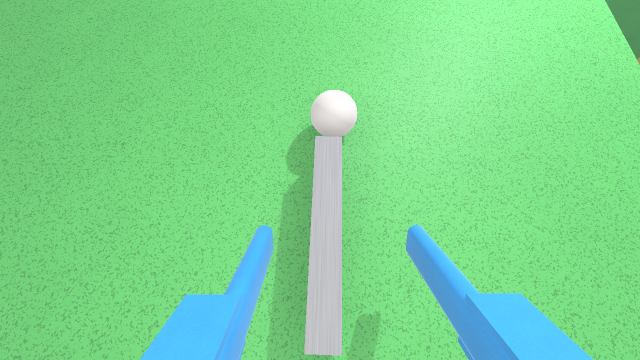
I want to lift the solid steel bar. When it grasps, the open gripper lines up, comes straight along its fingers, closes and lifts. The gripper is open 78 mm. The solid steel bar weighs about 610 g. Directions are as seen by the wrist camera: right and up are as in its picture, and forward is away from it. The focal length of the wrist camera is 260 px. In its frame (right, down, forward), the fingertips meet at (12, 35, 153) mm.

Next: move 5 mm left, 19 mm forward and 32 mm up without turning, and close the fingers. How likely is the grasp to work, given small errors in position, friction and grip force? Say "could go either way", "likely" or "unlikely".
could go either way

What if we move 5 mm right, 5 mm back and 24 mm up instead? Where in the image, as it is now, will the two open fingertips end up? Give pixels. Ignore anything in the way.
(281, 198) and (417, 198)

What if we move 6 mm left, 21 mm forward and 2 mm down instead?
(269, 234) and (386, 234)

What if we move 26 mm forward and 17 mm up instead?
(280, 205) and (393, 205)

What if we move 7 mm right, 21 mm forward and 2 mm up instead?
(289, 228) and (406, 228)
